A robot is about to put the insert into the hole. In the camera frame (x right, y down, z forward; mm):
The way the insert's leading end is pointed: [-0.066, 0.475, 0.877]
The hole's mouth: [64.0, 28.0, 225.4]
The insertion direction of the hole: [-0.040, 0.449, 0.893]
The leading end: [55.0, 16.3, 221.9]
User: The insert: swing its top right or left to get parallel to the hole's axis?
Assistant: left
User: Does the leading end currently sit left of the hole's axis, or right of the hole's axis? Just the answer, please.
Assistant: left
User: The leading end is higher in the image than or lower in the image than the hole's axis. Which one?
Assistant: higher
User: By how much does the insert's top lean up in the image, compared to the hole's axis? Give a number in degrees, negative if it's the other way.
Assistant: 1.7
